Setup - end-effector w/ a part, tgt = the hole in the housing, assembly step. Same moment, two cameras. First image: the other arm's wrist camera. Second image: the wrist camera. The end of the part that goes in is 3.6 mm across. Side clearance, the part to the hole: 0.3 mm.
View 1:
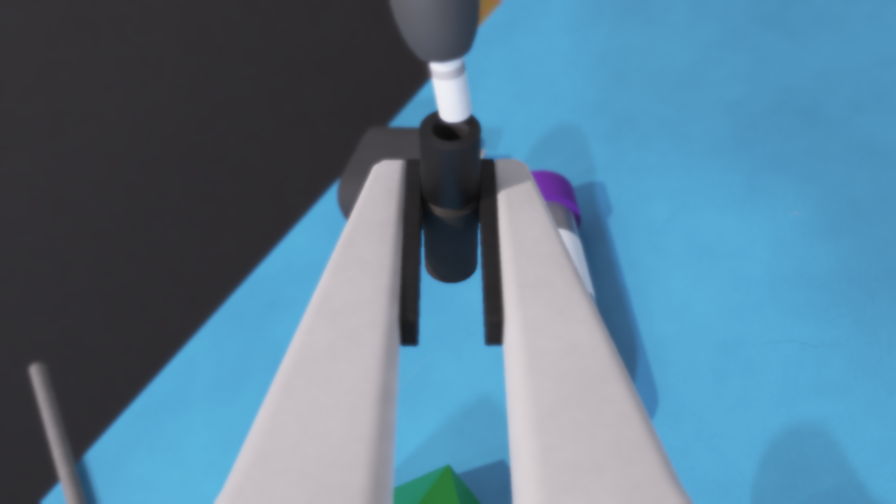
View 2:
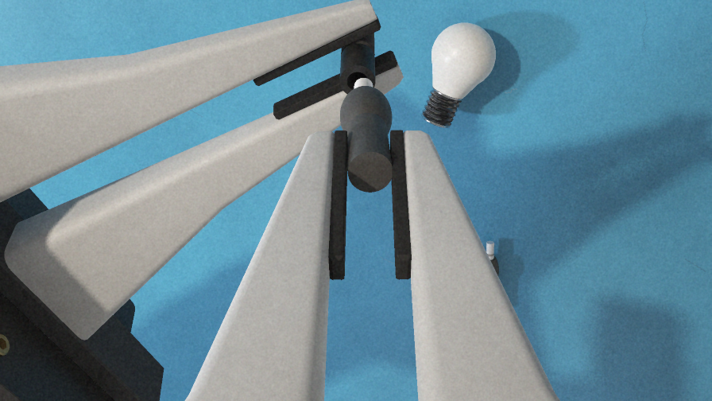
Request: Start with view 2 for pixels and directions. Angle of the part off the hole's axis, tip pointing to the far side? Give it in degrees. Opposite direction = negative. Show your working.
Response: If it were straight, the part would be seen about 30° from end-on
It's seen about 20° from end-on
Its tail end leans 30 - 20 = 10° to the near side, so its tip points to the far side
Answer: 10
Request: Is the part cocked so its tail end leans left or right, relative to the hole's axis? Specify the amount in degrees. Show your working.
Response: Tip at [363, 86]
30 mm back along its center line: [368, 153]
If it were straight, that would be at [363, 182]
The difference has a component of 5.1 px right
At about 6.42 px/mm, that's 5.1 / 6.42 = 0.8 mm
Its tail end leans asin(0.8 / 30) = 2° that way, so its tip points left
Answer: 2 degrees right
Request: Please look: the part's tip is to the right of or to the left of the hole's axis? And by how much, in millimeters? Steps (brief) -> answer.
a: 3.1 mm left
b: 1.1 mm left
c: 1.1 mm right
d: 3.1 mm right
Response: Tip at [363, 86], hole at [357, 81]
Gap along the axis ≈ 1.4 mm
Pushed straight in, it lands at [363, 82]
Its miss has a component of 6.0 px right
Scale that way ≈ 5.23 px/mm
Offset = 6.0 / 5.23 = 1.1 mm
Answer: c
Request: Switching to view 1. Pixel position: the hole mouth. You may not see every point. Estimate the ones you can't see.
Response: [450, 128]
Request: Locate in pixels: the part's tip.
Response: [456, 112]
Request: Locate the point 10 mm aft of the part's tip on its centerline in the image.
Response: [441, 32]
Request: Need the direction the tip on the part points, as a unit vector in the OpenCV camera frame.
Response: [0.15, 0.72, 0.68]
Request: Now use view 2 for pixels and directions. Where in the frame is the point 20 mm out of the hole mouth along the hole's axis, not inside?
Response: [356, 140]
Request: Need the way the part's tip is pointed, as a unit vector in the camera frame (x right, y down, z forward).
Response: [-0.02, -0.48, 0.88]
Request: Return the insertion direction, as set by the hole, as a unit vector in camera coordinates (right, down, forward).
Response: [0.01, -0.62, 0.78]
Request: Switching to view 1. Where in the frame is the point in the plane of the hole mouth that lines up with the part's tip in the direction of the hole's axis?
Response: [456, 122]
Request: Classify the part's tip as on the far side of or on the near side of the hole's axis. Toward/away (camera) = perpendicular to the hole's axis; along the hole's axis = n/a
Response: far side
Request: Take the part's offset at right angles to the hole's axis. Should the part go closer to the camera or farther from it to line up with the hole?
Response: Closer
